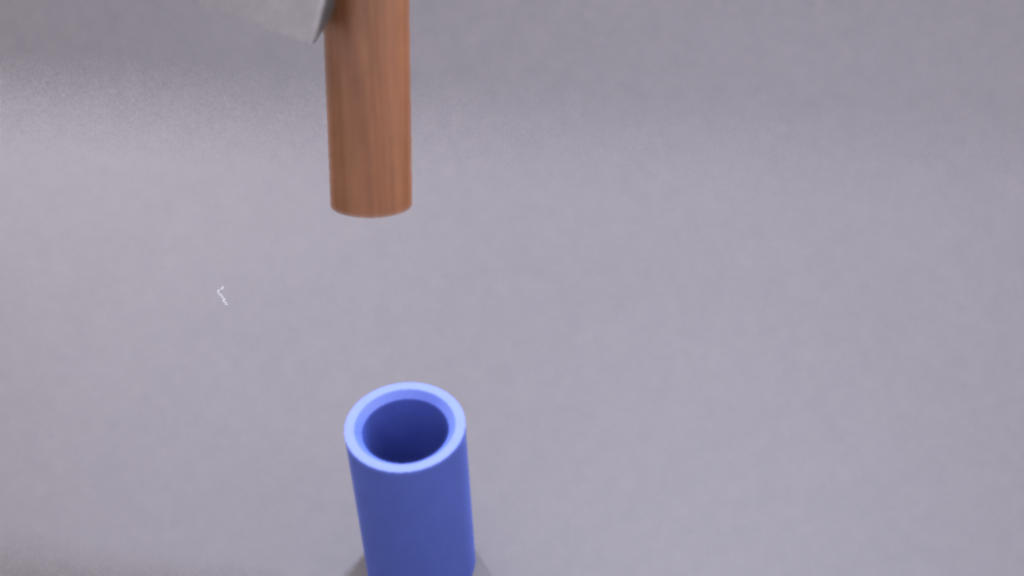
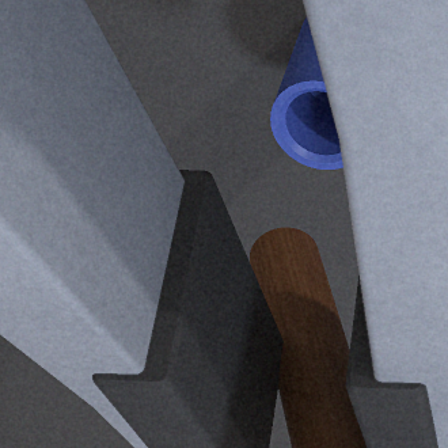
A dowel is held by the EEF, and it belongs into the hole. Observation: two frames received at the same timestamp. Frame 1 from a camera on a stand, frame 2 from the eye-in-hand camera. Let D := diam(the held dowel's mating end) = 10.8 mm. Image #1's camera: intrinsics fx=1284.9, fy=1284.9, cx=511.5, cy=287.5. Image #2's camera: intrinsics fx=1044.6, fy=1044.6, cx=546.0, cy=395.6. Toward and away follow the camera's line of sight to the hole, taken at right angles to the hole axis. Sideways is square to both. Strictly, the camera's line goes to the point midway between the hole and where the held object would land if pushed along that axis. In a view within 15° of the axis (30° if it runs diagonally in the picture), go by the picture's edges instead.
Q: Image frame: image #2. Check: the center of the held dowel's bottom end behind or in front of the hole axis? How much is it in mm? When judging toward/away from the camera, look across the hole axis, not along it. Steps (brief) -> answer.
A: Image #2: tip at [284, 256], hole at [320, 126]
Image #1: tip at [371, 203], hole at [404, 425]
Let g be the gap along the axis, d the offset away from image #2's camera, and s the offset to the right in image #2
s ≈ 0.2 mm
In image #2 it looks 21.1 mm out along the axis: 0.52 g + 0.85 d = 21.1
In image #1 it looks 29.8 mm out along the axis: 0.68 g - 0.5 d + 0.54 s = 29.8
Solving: g = 42.7 mm, d = -1.3 mm
Final answer: In front, 1.3 mm
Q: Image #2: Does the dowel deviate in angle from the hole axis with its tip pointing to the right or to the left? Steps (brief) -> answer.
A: Tip at [284, 256]
30 mm back along its center line: [316, 375]
If it were straight, that would be at [246, 386]
The difference has a component of 63.1 px to the right
At about 7.42 px/mm, that's 63.1 / 7.42 = 8.5 mm
Its tail end leans asin(8.5 / 30) = 16° that way, so its tip points to the left
Final answer: Left
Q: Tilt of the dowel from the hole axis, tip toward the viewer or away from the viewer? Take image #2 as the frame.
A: Away
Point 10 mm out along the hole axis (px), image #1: [399, 380]
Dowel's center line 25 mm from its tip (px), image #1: [366, 16]
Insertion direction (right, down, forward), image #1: [0.03, 0.75, 0.66]
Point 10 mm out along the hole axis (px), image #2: [312, 154]
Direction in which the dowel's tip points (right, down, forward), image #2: [-0.32, -0.64, 0.70]
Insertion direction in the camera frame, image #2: [-0.01, -0.70, 0.72]
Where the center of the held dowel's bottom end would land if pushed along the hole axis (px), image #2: [323, 121]
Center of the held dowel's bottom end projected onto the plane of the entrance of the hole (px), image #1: [398, 421]
